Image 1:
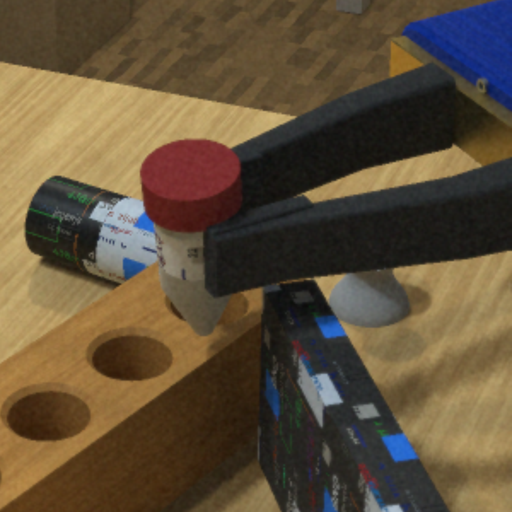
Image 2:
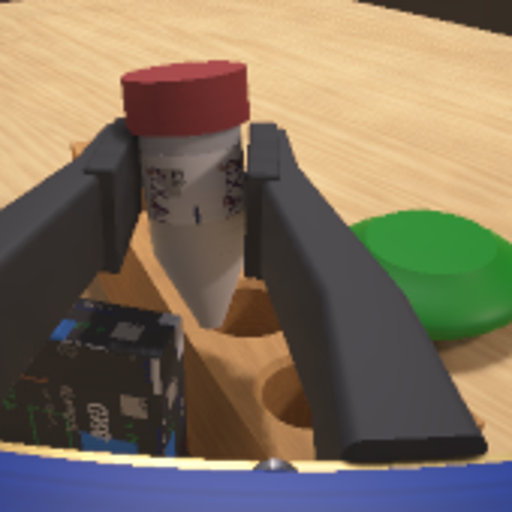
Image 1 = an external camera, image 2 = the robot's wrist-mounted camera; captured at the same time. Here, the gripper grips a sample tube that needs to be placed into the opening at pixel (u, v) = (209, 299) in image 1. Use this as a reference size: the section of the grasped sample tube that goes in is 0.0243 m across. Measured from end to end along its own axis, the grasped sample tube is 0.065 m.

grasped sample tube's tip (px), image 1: [203, 329]
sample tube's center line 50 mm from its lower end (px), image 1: [193, 208]
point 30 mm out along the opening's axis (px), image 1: [210, 223]
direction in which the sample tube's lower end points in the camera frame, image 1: [0.15, 0.74, 0.65]
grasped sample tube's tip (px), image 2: [211, 323]
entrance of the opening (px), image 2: [314, 388]
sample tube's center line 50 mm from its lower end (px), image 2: [189, 133]
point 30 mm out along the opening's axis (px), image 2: [323, 287]
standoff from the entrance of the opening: 8.6 mm
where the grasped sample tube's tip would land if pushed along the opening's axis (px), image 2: [211, 350]
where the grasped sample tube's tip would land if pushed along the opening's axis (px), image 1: [203, 351]

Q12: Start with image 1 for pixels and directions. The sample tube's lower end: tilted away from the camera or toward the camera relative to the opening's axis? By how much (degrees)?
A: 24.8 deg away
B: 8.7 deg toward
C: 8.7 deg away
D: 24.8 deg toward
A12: C

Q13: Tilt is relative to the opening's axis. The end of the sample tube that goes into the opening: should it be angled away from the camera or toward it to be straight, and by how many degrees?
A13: Toward the camera, 8.7°

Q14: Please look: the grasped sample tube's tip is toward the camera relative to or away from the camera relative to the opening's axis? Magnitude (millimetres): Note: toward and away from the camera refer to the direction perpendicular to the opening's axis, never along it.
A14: toward, 29.9 mm

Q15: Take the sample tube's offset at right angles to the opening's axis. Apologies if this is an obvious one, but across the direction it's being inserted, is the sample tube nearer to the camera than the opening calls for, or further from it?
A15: nearer

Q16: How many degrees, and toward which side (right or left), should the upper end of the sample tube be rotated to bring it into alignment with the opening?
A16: 3.8° to the right

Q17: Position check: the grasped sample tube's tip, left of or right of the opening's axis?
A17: left

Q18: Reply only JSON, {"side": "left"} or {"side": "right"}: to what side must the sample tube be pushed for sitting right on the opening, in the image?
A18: {"side": "right"}

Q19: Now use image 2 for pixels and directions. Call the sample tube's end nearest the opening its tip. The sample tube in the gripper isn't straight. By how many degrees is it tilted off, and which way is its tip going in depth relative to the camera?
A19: 7.1°, tip toward the camera

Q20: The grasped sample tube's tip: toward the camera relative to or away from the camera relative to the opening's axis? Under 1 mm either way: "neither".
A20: away

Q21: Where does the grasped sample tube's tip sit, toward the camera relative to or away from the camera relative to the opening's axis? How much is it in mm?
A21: away, 14.3 mm
